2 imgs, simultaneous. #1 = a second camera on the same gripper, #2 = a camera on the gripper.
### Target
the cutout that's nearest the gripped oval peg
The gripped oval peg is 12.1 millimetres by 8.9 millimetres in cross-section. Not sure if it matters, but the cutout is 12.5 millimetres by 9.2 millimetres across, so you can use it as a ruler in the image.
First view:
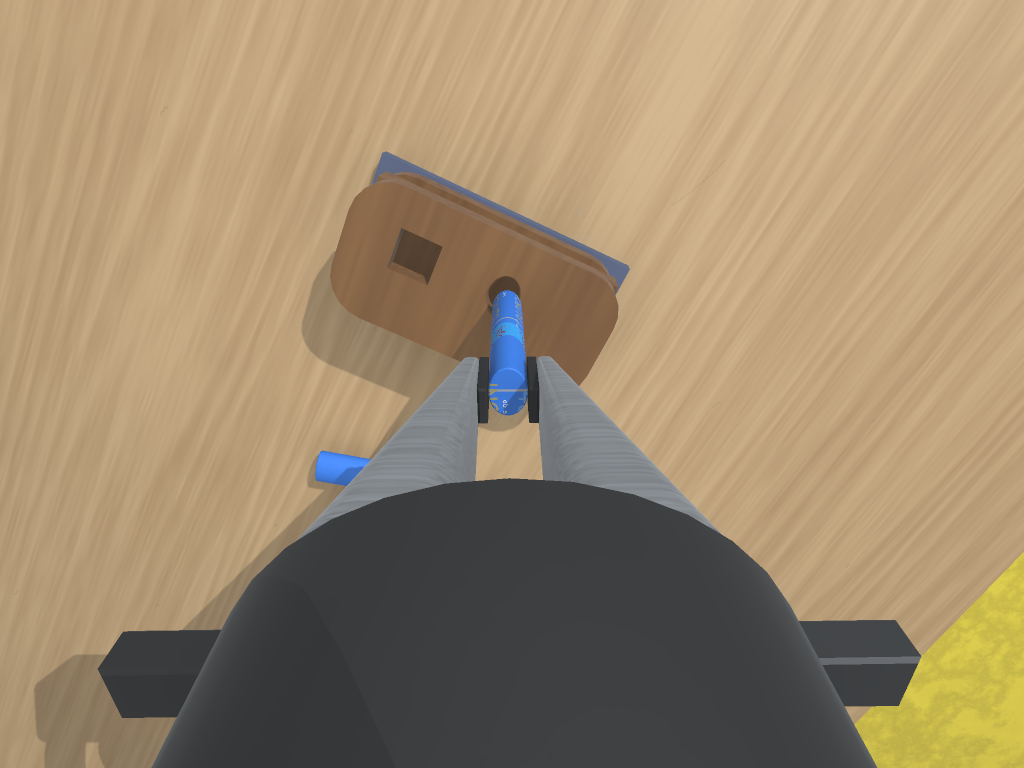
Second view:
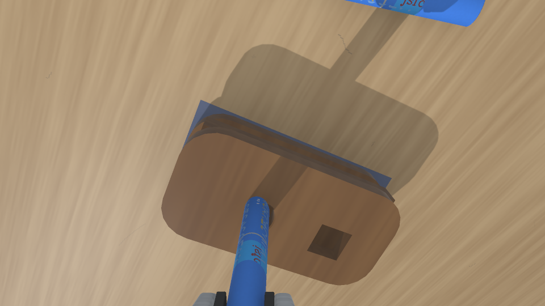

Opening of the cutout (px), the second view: (260, 219)
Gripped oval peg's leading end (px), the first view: (507, 309)
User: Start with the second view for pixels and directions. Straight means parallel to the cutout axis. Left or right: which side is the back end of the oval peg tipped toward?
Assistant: Left
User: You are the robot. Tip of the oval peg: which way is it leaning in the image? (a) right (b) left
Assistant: a
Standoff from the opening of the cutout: 0.5 mm
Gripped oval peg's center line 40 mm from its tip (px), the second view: (247, 296)
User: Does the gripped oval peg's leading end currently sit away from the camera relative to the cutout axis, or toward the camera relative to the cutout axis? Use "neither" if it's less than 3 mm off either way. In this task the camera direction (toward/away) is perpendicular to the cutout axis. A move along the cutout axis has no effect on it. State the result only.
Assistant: Toward
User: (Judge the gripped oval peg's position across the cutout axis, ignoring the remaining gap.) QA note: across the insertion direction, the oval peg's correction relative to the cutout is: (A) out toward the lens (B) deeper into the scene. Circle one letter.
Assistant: B
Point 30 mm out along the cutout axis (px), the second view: (263, 279)
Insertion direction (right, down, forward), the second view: [-0.06, -0.37, 0.93]
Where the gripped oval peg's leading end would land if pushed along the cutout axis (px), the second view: (256, 210)
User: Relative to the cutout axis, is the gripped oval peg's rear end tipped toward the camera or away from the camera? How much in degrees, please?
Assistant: Toward, 1.4°
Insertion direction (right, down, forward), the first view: [0.06, -0.44, 0.89]
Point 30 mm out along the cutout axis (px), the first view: (493, 333)
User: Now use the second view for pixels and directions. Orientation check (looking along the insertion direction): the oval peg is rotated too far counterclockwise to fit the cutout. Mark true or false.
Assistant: True
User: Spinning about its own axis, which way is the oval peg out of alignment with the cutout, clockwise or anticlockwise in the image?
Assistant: It's out anticlockwise.
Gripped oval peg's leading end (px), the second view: (256, 211)
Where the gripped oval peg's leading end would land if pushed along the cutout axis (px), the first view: (507, 308)
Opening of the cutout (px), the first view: (502, 297)
